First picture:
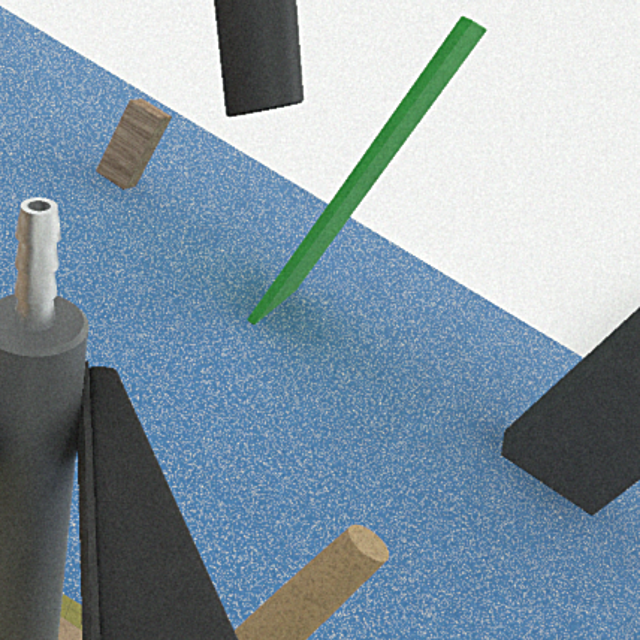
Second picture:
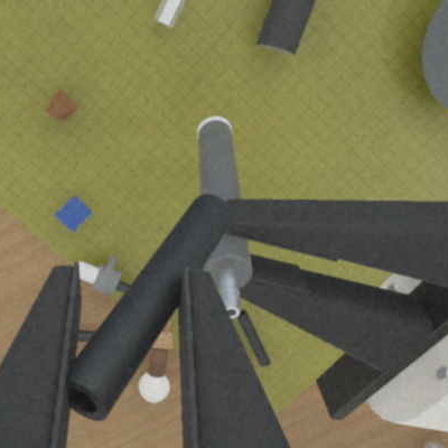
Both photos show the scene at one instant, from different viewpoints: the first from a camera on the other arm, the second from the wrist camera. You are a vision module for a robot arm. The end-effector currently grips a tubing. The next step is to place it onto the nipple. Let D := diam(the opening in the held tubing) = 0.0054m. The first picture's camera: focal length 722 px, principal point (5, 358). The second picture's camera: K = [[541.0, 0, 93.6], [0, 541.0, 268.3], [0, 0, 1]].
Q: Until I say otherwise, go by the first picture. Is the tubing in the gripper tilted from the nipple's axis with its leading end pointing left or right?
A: Right

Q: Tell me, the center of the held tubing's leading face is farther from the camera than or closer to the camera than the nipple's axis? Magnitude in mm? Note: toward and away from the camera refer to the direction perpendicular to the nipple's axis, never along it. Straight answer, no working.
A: Farther, 24 mm

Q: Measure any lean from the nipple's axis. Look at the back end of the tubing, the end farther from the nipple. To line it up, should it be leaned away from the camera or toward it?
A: Toward it

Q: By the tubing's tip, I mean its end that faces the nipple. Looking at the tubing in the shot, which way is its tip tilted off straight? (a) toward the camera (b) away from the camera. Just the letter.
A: a

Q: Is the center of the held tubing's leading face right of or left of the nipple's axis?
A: Right
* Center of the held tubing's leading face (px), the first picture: (264, 110)
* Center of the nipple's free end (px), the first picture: (39, 205)
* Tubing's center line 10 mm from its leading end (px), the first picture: (256, 22)
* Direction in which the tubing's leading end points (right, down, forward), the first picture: [0.19, 0.94, 0.28]
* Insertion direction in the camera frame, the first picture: [-0.01, 0.78, 0.62]
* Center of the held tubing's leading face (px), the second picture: (212, 212)
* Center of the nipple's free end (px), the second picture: (231, 312)
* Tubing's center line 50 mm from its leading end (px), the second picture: (85, 395)
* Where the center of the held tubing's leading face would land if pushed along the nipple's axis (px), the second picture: (211, 201)
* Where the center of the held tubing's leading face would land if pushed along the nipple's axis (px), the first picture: (257, 141)
